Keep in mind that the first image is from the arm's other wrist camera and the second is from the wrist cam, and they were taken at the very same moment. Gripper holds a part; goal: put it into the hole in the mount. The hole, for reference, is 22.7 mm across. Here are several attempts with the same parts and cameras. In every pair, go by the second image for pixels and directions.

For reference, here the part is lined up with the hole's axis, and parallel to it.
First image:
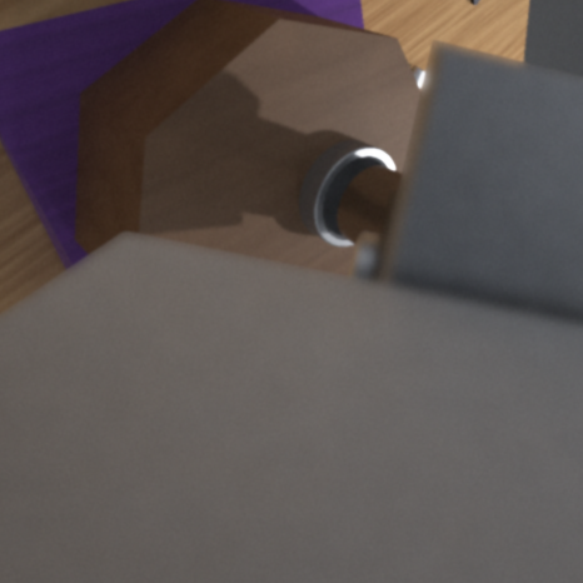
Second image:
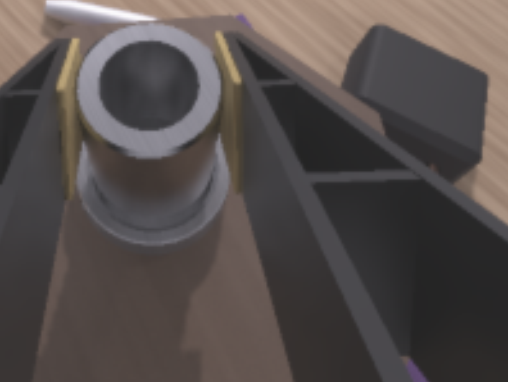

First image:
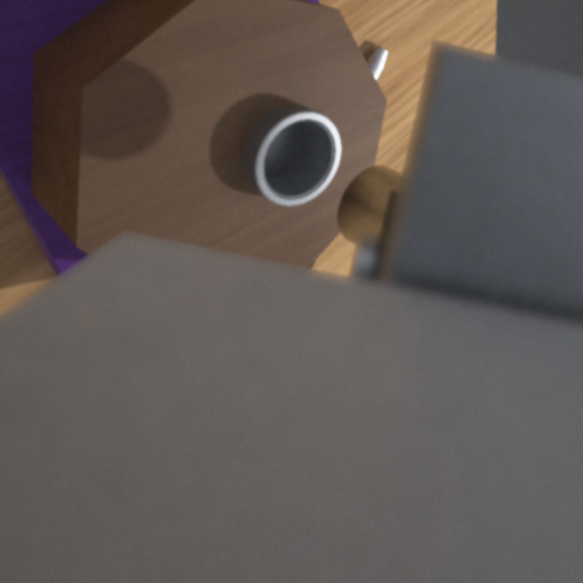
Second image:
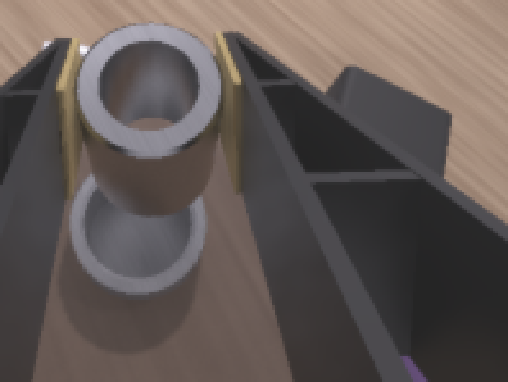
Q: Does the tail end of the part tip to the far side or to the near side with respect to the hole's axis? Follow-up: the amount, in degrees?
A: far side, 1°

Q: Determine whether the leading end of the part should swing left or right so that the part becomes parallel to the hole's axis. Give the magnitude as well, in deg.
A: 0°
